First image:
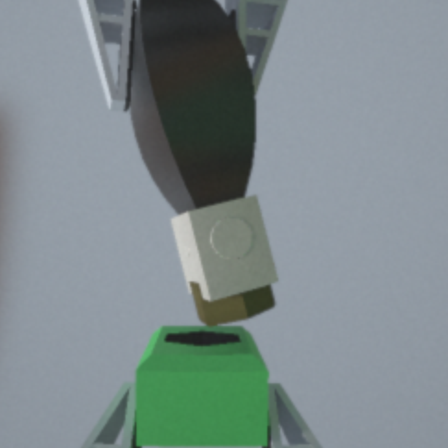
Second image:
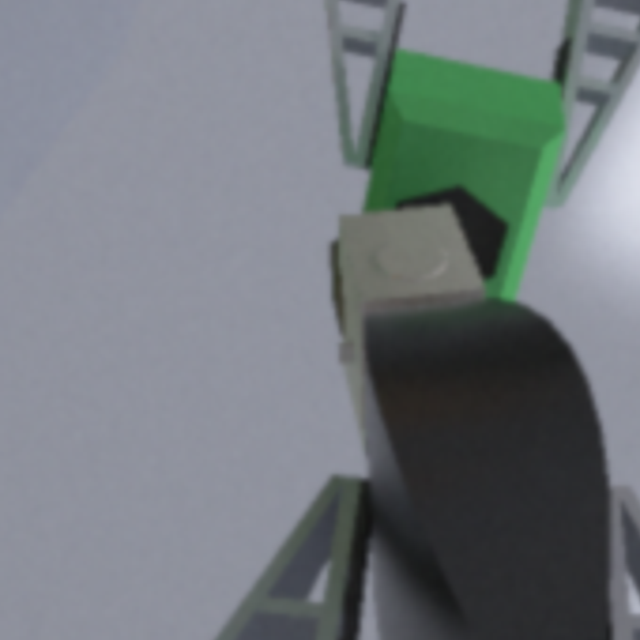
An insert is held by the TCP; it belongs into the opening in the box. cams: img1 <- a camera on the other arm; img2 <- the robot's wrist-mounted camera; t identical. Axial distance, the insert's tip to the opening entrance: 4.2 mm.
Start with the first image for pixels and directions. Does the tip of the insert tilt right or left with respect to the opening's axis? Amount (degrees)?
right, 14°
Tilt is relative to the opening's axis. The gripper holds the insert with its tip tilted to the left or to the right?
The tip is tilted to the right.
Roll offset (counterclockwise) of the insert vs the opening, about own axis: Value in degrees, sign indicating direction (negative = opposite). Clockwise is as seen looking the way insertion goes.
11
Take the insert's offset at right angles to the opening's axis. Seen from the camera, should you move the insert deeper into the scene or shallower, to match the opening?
Shallower
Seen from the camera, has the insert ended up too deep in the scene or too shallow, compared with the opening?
Too deep
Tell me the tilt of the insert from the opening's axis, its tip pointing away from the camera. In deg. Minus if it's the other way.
1
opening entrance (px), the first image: [202, 338]
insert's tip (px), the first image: [237, 315]
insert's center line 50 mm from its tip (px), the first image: [176, 74]
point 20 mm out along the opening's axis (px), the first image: [202, 236]
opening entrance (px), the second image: [446, 240]
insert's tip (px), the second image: [386, 262]
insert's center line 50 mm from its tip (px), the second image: [486, 569]
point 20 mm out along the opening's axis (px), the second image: [441, 333]
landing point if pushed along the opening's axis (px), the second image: [388, 245]
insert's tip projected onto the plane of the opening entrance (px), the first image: [237, 335]
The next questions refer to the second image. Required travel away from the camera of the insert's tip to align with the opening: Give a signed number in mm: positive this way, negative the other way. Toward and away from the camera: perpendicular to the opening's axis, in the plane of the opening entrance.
-1.5
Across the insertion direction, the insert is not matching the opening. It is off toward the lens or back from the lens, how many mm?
Back from the lens, 1.5 mm.
